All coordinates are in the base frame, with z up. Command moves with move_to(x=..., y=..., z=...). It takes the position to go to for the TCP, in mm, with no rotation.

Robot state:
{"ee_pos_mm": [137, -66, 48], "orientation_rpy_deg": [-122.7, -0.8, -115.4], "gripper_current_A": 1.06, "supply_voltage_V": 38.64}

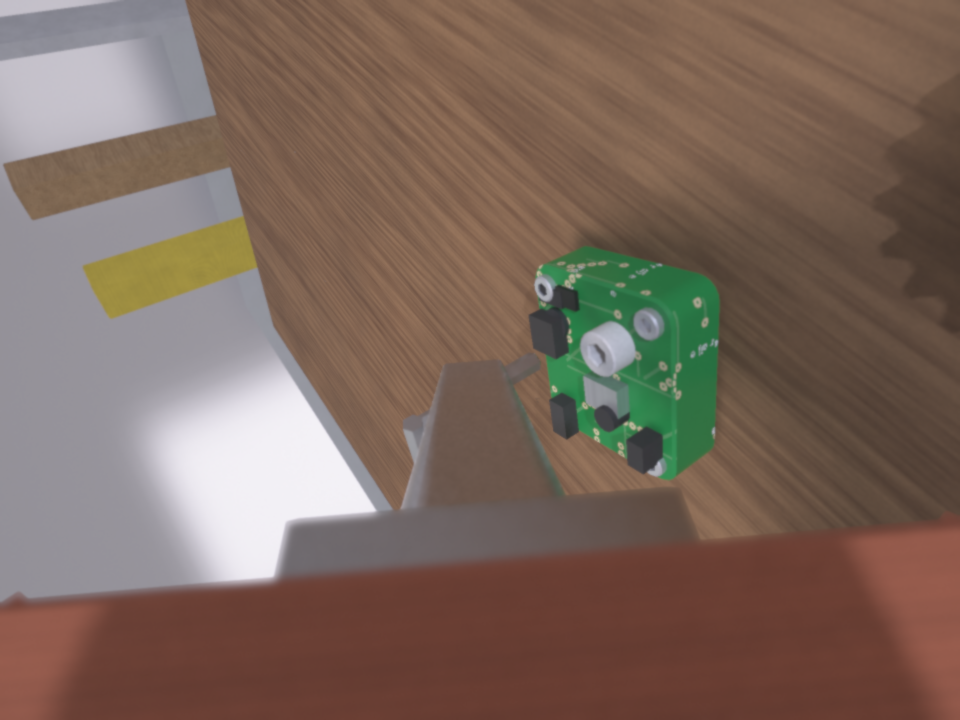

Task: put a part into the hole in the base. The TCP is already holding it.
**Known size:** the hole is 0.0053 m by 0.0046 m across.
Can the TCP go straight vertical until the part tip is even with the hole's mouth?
move_to(x=137, y=-66, z=36)

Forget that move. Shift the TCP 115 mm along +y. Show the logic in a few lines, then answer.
Now at [137, -66, 48]
Move by [0, 115, 0]
x: 137 + 0 = 137
y: -66 + 115 = 49
z: 48 + 0 = 48
So: move_to(x=137, y=49, z=48)
